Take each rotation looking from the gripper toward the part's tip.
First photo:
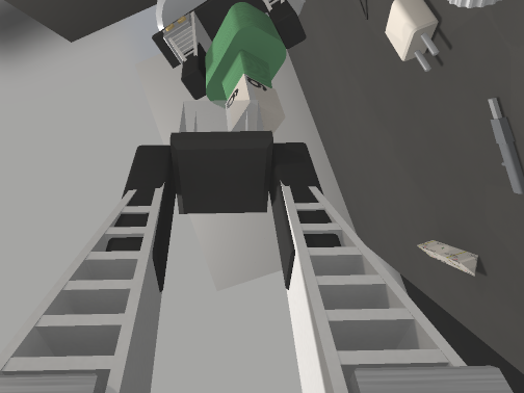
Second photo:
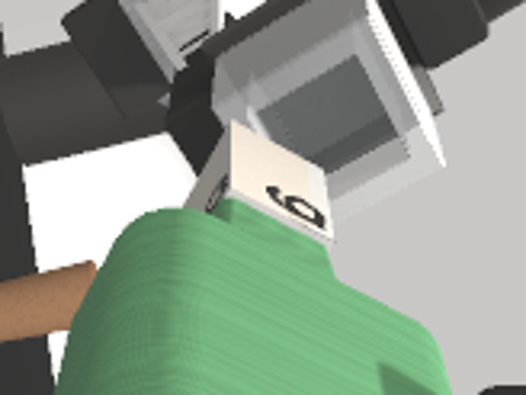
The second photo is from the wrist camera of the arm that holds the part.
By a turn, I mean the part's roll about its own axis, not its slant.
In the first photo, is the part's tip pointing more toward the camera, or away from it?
toward

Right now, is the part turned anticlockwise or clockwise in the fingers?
clockwise
